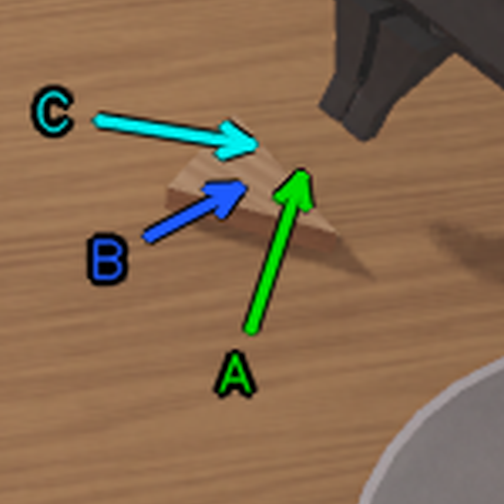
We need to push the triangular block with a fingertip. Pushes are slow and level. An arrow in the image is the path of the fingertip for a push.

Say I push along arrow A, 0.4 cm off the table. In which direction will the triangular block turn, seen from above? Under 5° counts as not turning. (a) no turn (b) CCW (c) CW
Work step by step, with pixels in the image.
The push goes from [251, 329] to [301, 176].
In the image, it goes mostly up.
The center of mass is at [244, 187]. Projected to the push's height, it's at [243, 191].
The push's line passes right of the center of mass.
Pushing up, right of the center of mass, turns it counterclockwise.
Answer: b
